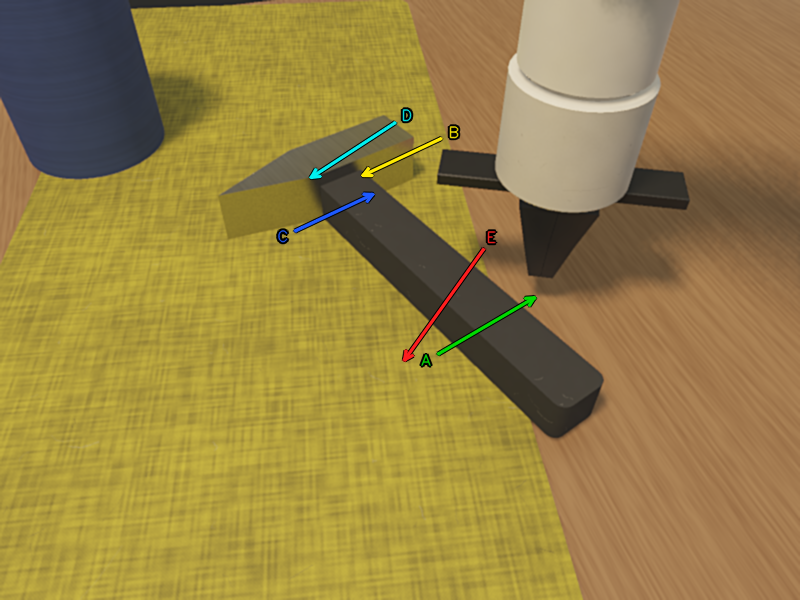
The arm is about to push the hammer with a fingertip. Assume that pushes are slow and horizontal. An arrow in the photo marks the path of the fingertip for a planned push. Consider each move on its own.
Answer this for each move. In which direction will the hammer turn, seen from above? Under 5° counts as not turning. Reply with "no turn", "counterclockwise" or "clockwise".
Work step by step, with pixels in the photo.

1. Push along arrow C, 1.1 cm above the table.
Center of mass: (342, 182)
Path: (295, 230) to (372, 194)
Looking along the push, its line passes 1.5 cm right of the center of mass.
Pushing on the right turns it counterclockwise.
Answer: counterclockwise

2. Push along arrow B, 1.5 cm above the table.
Center of mass: (342, 182)
Path: (440, 138) to (363, 175)
Looking along the push, its line passes 0.2 cm left of the center of mass.
That leaves almost no lever to turn it.
Answer: no turn
